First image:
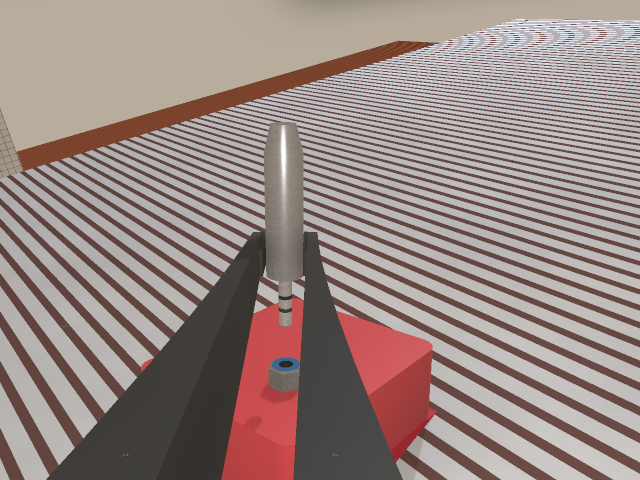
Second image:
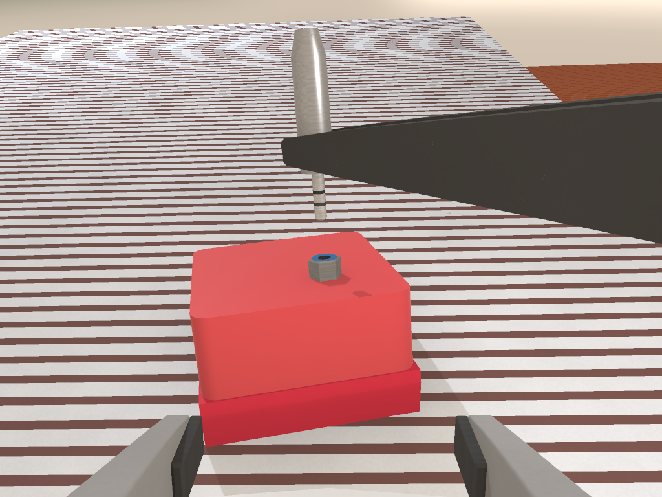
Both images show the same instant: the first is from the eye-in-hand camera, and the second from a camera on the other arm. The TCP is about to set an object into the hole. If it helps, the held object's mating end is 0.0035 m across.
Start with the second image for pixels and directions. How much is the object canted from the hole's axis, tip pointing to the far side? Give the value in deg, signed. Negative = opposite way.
0
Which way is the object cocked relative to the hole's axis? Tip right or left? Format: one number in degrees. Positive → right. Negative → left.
0
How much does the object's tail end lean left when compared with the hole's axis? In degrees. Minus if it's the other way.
0
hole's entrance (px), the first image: x=285, y=364
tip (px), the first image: x=285, y=324
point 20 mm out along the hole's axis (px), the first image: x=284, y=295
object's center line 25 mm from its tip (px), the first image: x=284, y=233
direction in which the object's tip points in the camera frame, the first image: [0.00, 0.95, 0.30]
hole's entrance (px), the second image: x=324, y=257
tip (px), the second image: x=321, y=219
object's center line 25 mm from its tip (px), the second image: x=314, y=132
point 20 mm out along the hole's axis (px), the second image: x=318, y=190
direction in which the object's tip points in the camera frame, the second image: [0.07, 0.96, 0.28]
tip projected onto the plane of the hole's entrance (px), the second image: x=324, y=257
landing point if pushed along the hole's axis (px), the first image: x=286, y=364
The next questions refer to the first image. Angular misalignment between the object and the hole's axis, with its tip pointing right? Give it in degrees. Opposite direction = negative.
0
